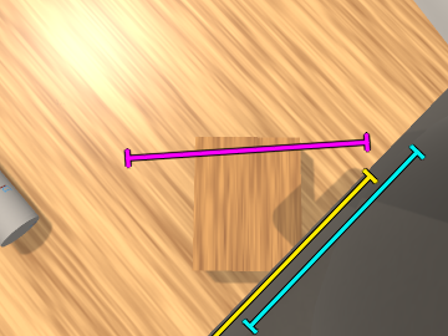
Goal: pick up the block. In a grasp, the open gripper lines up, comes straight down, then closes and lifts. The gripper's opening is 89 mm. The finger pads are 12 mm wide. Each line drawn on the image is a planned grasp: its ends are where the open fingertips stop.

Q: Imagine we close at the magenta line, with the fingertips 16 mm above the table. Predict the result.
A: It's held firmly, and lifts cleanly.
